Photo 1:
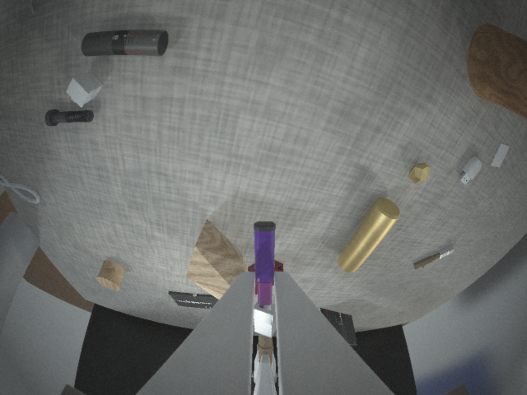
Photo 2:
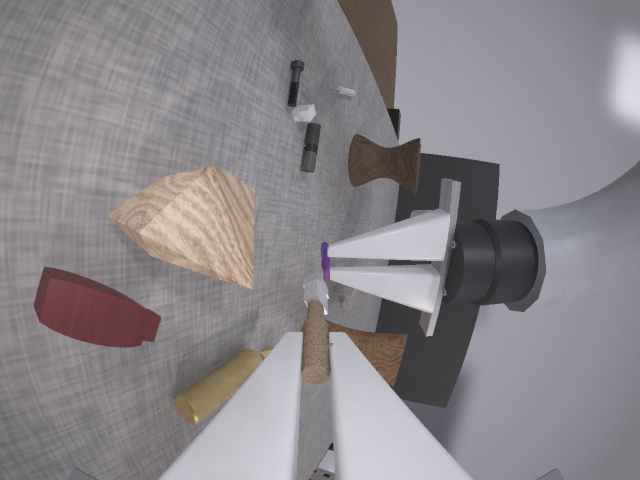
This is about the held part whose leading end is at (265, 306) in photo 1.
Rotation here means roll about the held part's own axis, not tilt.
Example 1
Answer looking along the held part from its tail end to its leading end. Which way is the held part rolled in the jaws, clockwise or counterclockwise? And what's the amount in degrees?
counterclockwise, 27 degrees

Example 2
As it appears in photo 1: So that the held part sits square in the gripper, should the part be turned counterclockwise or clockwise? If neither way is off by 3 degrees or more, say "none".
counterclockwise

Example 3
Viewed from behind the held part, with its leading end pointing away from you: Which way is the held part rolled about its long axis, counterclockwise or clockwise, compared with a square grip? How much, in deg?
counterclockwise, 27 degrees

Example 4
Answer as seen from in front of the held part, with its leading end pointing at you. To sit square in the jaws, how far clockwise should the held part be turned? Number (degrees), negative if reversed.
-27
